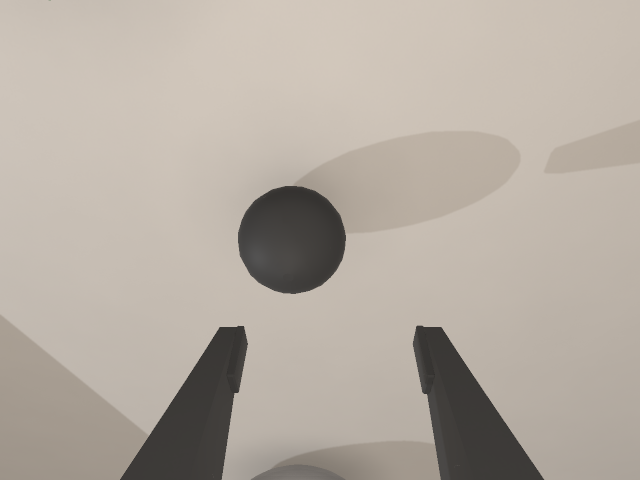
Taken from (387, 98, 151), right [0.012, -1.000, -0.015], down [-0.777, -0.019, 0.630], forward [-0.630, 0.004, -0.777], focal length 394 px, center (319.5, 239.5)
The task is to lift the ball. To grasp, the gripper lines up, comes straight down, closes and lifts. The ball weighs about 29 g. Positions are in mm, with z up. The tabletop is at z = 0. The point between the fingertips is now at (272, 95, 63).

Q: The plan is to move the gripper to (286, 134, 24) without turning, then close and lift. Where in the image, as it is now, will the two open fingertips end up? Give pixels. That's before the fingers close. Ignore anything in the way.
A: (163, 234) and (307, 233)

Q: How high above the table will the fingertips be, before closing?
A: 24 mm

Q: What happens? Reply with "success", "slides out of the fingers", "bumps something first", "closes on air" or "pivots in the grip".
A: bumps something first
